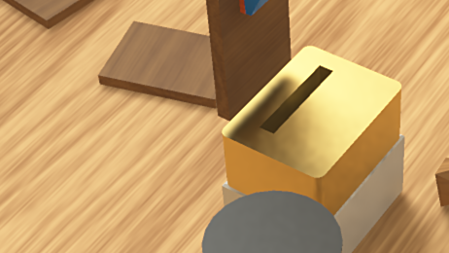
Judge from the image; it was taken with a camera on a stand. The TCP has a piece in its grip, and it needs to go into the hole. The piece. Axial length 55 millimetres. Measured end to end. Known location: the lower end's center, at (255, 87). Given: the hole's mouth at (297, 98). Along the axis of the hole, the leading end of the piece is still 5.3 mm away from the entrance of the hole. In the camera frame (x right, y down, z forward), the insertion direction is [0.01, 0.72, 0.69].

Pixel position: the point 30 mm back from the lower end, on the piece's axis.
(250, 24)
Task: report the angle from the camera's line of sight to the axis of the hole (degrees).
47 deg
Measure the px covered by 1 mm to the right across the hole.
2.7
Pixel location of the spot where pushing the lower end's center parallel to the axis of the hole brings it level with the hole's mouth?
(256, 98)
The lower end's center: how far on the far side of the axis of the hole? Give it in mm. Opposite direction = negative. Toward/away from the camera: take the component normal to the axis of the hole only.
1.2
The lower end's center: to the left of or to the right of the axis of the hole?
left
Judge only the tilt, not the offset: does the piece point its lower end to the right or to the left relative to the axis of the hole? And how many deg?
0 deg
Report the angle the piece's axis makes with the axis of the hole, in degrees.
0 deg
